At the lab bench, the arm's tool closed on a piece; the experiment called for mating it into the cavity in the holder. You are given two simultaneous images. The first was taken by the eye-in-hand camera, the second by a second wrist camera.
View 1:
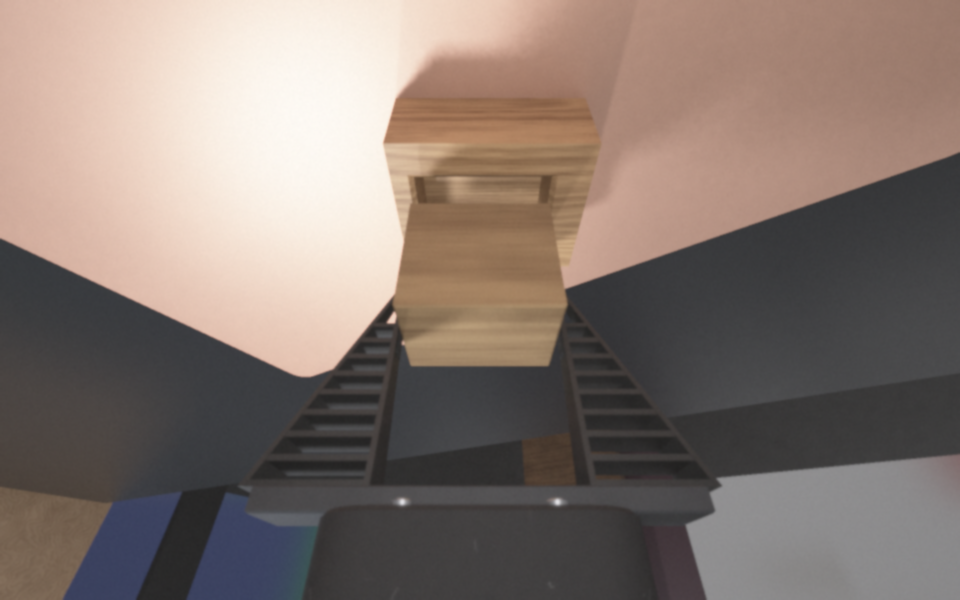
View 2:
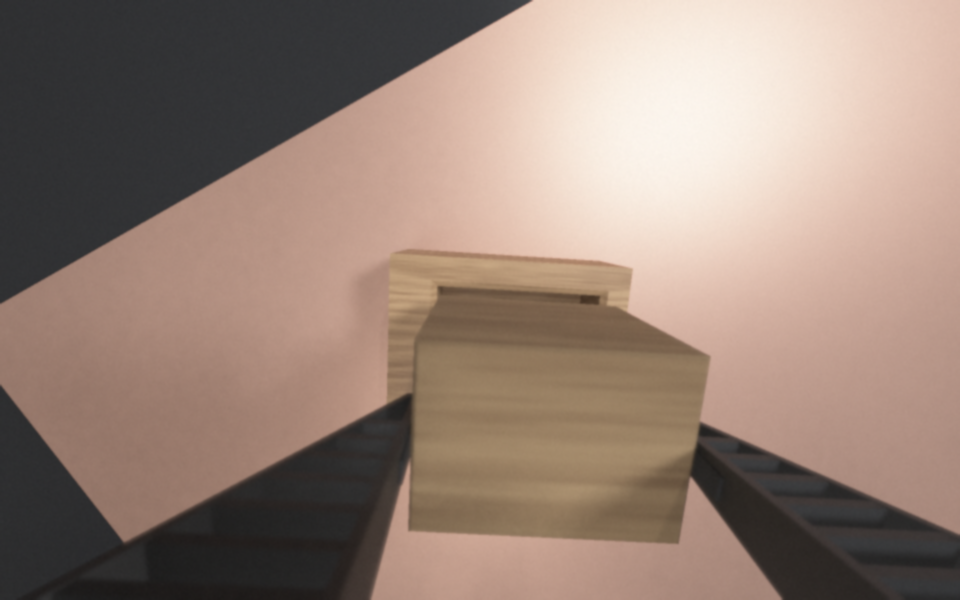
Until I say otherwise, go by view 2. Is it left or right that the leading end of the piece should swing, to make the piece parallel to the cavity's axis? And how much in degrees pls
0 degrees

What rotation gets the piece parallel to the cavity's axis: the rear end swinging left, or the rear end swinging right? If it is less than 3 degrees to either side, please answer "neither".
neither
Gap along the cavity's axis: 12.2 mm

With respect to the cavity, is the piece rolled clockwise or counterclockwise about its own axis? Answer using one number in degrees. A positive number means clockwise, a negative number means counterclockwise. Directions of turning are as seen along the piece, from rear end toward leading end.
0
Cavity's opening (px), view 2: (514, 350)
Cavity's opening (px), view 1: (482, 219)
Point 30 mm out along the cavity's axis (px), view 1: (482, 271)
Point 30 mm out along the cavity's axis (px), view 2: (526, 385)
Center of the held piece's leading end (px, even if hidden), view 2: (522, 361)
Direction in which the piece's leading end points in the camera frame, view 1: [0.00, -0.79, 0.61]
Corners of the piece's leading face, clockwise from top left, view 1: (412, 204), (547, 204), (536, 269), (423, 269)
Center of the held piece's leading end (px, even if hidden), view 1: (480, 239)
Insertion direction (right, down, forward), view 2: [-0.01, -0.17, 0.98]

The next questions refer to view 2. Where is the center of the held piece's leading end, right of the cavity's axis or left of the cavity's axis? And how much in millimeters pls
Right, 1.2 mm
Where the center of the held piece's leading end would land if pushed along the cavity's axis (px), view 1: (480, 220)
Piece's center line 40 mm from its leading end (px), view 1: (480, 319)
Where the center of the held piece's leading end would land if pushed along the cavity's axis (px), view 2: (518, 349)
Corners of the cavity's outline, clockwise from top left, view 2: (436, 286), (602, 296), (588, 410), (431, 401)
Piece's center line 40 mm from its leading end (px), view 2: (545, 426)
